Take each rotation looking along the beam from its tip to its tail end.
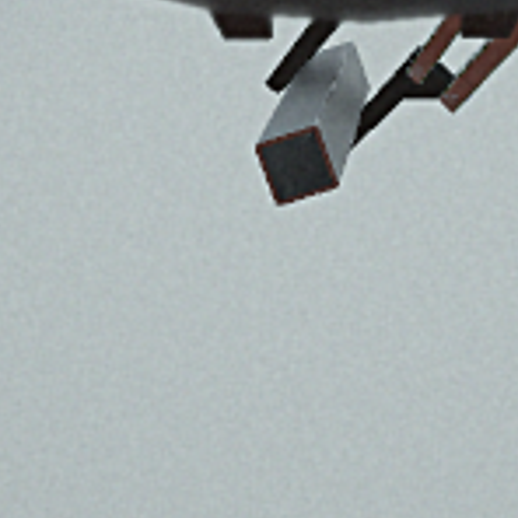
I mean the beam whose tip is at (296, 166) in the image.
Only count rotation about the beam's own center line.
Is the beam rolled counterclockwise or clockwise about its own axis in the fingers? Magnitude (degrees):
Clockwise, 30.2°

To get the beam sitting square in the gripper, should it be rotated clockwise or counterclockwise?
Counterclockwise
